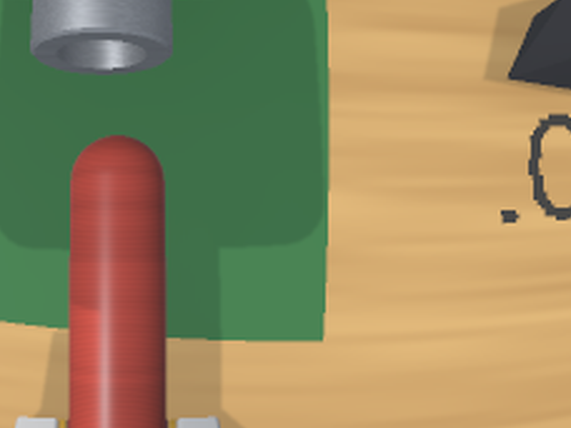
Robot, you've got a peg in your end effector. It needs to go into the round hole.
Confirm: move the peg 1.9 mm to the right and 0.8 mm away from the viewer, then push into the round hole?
Not yet. That move goes the wrong way. Shift the peg 1.9 mm to the left and 0.8 mm away from the viewer. Then slide it straight in.
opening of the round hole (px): (101, 55)
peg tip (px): (117, 136)
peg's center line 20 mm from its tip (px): (117, 311)
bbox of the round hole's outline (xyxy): [56, 40, 146, 68]
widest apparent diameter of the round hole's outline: 91 px
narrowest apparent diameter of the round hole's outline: 28 px
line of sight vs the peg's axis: 78 deg
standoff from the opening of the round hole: 10.2 mm
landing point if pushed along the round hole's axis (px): (117, 53)
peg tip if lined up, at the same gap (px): (101, 138)
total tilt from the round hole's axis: 0 deg
